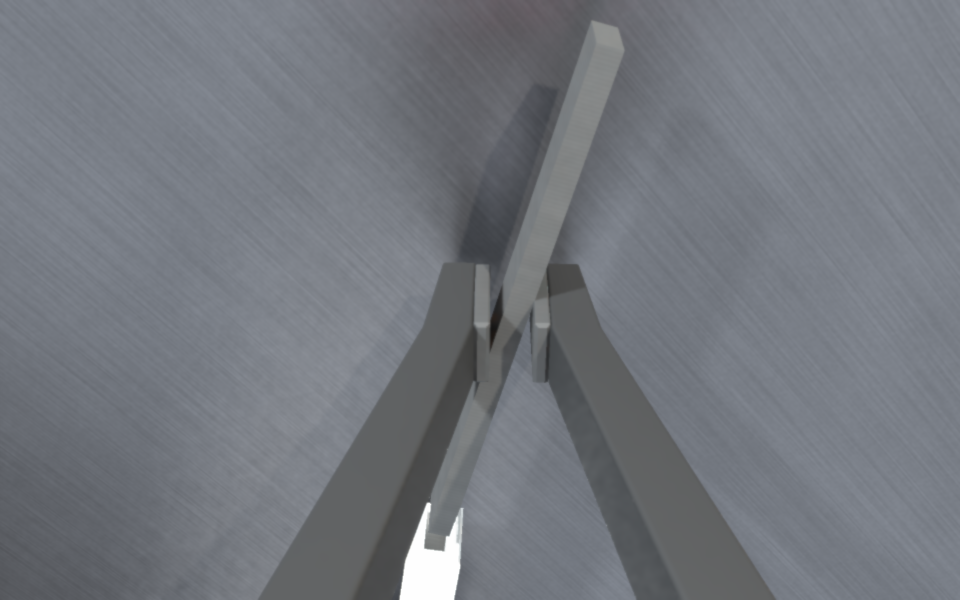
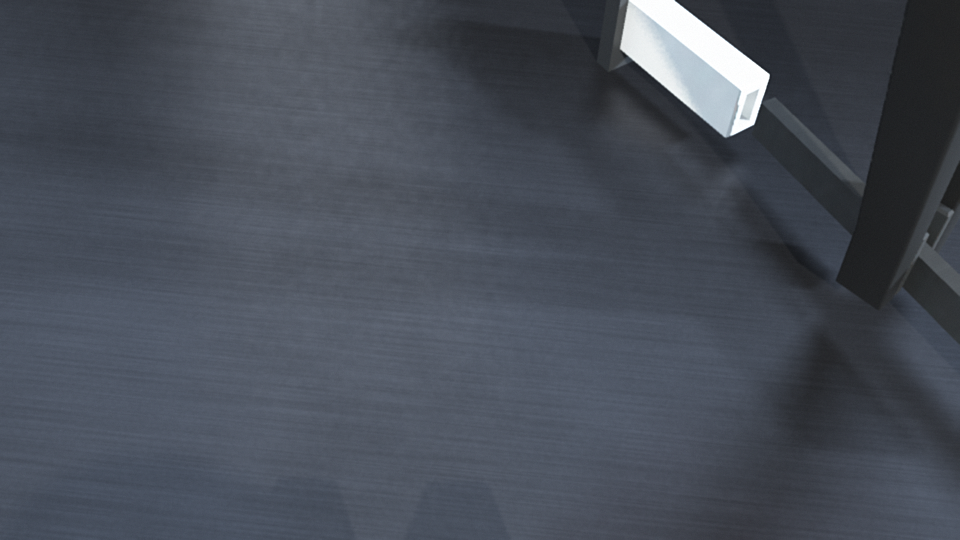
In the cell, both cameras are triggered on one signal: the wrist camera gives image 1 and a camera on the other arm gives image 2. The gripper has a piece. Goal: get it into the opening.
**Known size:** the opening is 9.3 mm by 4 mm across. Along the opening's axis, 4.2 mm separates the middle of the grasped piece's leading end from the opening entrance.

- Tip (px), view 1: [440, 515]
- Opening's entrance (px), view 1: [437, 531]
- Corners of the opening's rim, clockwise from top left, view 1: [427, 510], [450, 513], [447, 552], [423, 549]
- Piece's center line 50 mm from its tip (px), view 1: [528, 260]
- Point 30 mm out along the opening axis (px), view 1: [462, 385]
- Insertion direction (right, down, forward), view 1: [-0.15, 0.85, 0.51]
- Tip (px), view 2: [763, 116]
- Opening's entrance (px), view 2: [748, 107]
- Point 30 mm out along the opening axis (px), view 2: [854, 193]
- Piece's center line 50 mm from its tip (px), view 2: [930, 281]
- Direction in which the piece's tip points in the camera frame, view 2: [-0.46, -0.69, 0.56]
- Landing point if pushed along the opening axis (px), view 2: [749, 104]
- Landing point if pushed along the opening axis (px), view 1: [436, 534]

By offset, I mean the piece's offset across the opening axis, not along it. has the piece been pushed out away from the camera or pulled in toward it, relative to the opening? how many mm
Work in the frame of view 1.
pulled in toward the camera, 0.9 mm

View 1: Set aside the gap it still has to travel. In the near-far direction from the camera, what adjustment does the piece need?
Move it farther from the camera.

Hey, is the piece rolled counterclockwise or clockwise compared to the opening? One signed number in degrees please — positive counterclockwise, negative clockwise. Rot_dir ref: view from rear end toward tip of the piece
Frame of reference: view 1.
+1

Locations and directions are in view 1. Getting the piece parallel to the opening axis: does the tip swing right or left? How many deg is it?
Right, 7°

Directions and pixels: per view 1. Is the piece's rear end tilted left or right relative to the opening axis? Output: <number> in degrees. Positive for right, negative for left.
+7

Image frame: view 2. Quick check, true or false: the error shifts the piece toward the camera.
True

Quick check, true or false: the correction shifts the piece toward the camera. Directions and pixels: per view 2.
False
